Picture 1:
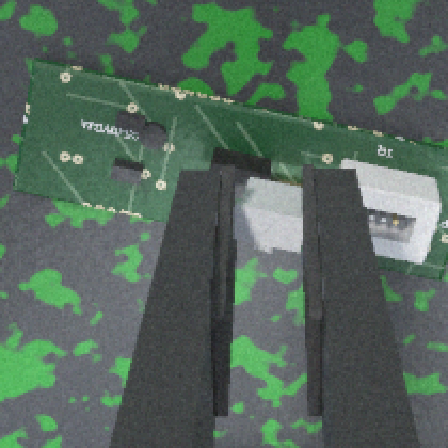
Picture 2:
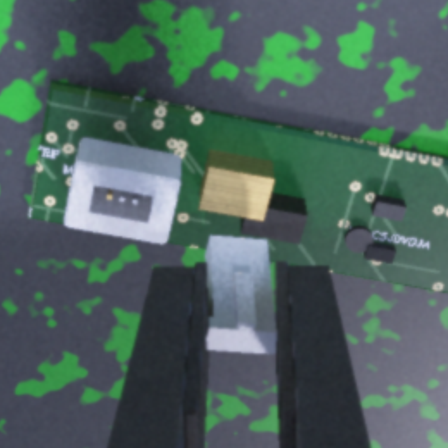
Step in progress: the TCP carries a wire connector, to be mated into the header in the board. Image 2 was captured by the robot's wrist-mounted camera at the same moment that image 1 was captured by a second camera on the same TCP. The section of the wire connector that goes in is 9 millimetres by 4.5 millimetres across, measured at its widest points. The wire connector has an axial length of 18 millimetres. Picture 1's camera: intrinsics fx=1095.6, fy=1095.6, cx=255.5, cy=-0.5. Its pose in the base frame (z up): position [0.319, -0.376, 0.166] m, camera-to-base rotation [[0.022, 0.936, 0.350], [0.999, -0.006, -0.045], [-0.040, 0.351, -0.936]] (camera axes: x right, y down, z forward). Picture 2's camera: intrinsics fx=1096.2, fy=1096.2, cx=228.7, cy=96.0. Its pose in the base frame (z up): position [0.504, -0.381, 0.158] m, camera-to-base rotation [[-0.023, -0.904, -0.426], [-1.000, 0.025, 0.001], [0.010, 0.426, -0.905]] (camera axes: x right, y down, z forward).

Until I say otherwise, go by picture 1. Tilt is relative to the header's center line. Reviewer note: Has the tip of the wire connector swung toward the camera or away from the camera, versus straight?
The tip has swung 16° away from the camera.
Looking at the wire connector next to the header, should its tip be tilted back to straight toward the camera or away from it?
Its tip should be tilted back toward the camera.
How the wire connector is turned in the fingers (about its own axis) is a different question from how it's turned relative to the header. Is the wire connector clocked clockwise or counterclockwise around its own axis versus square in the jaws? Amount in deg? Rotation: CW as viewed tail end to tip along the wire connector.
Clockwise, 11 deg
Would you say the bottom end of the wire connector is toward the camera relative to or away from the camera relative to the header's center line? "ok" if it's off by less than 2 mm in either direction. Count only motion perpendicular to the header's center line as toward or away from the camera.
Toward
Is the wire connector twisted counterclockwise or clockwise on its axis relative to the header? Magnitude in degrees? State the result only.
Counterclockwise, 3 deg
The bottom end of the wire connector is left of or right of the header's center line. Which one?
Left
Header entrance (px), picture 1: (384, 225)
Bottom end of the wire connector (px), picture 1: (275, 195)
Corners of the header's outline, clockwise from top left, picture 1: (359, 205), (416, 218), (408, 244), (352, 232)
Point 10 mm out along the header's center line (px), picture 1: (388, 260)
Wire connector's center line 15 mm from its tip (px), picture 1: (268, 222)
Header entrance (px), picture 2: (121, 204)
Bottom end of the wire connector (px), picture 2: (235, 246)
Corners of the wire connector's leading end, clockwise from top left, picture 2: (209, 234), (266, 238), (261, 257), (205, 253)
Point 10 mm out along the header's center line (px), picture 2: (116, 239)
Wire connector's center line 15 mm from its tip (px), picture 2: (241, 323)
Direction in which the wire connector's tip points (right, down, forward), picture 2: [-0.05, -0.65, 0.75]
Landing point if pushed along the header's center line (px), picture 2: (235, 238)
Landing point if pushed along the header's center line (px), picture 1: (275, 188)
